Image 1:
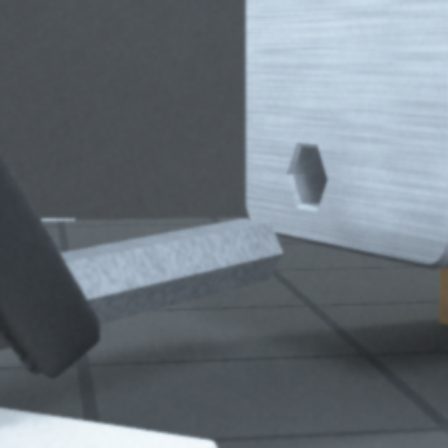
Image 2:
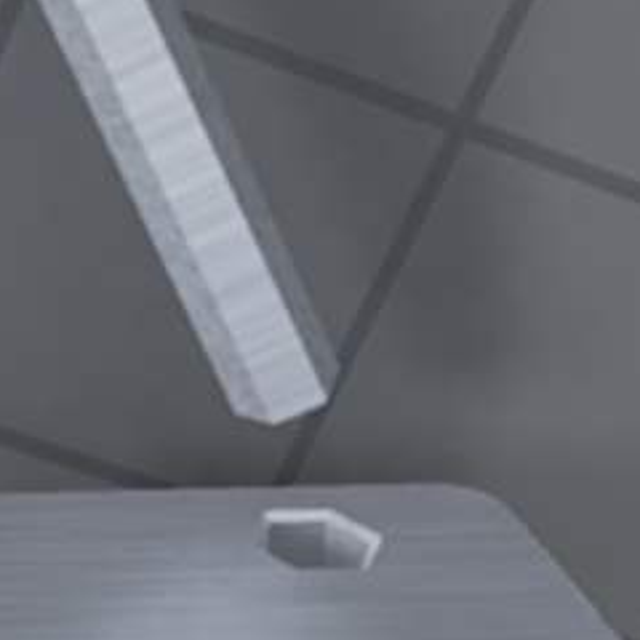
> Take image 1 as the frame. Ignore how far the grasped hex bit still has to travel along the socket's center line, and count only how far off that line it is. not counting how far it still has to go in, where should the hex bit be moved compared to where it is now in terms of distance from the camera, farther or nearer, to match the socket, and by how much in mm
nearer, 2 mm
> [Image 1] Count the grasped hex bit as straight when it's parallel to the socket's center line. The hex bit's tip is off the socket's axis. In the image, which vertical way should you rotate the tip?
Down
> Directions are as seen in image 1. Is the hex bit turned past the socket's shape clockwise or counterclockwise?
clockwise
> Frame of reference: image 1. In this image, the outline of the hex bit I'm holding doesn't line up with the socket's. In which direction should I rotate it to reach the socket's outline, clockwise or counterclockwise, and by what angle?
Counterclockwise, 3°.
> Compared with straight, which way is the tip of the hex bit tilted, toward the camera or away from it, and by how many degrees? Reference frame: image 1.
Away from the camera, 26°
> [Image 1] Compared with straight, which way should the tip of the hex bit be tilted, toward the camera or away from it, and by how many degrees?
Toward the camera, 26°
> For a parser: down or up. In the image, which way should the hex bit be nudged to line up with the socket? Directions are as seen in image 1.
up
